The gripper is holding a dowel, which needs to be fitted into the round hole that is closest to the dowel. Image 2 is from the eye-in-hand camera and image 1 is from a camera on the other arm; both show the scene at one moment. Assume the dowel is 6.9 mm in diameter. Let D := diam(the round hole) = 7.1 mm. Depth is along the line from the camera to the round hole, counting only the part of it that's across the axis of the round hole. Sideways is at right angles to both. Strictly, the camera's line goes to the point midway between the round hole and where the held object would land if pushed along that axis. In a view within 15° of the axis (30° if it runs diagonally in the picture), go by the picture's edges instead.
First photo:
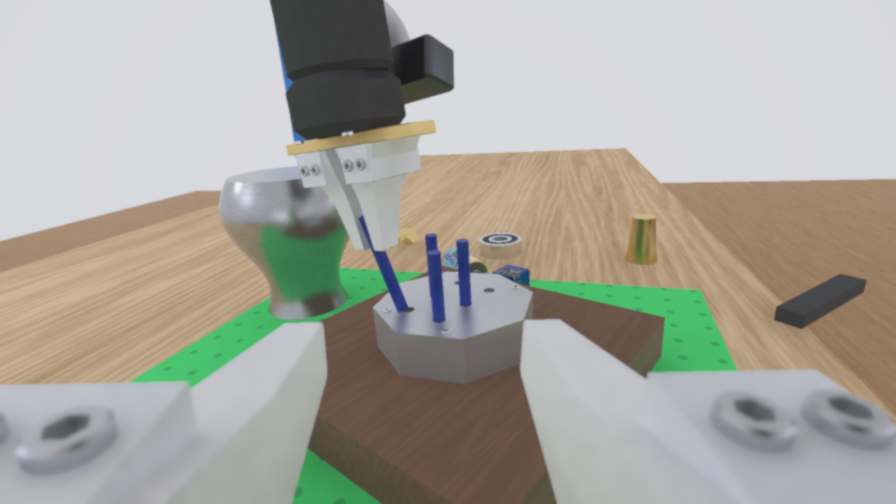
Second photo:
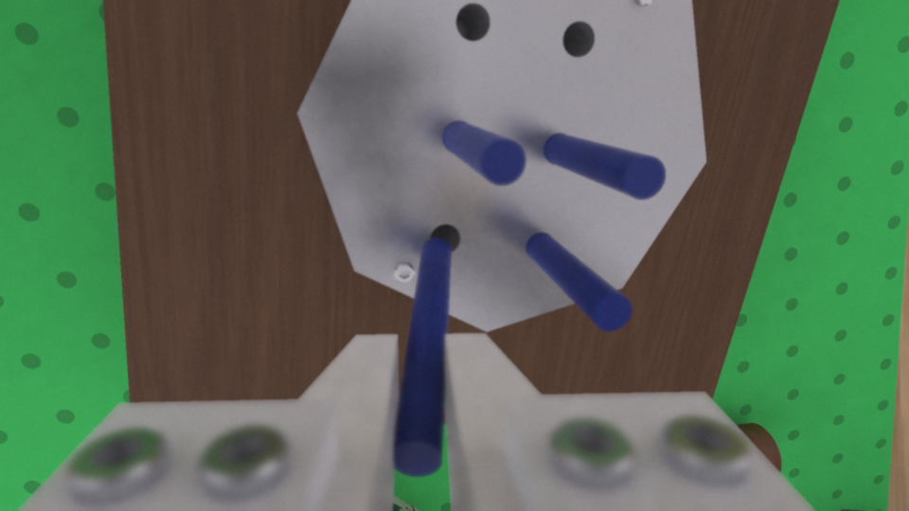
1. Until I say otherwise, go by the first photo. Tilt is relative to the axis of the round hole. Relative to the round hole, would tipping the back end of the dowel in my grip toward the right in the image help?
Yes
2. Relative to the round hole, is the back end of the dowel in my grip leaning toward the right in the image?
No
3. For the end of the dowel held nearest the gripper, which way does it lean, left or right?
left
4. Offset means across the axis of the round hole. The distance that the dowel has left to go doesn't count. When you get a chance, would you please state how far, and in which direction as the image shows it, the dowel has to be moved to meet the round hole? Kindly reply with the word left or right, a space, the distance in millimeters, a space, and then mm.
right 3 mm
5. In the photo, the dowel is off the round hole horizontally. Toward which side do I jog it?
The right side
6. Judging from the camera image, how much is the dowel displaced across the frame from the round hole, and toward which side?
3 mm toward the left
